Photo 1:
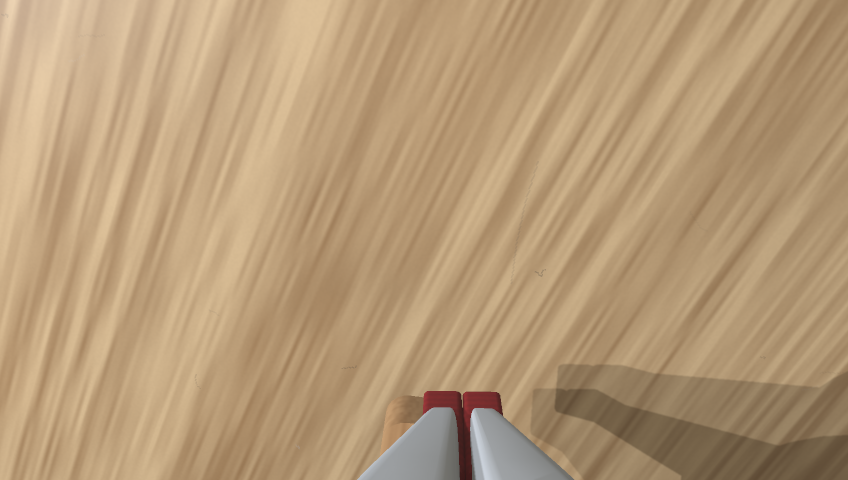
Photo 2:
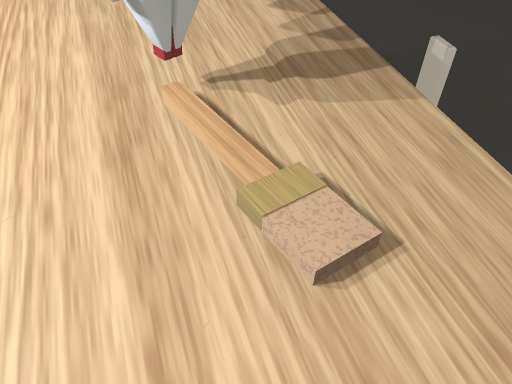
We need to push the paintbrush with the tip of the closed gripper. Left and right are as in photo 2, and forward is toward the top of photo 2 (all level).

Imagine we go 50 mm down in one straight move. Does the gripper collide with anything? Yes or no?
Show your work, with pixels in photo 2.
Path of the gripper's tip: [168, 54] to [173, 109]
Height above the table: 27 mm to -23 mm
After 28 mm, a finger hits the table at [167, 82].
Answer: Yes
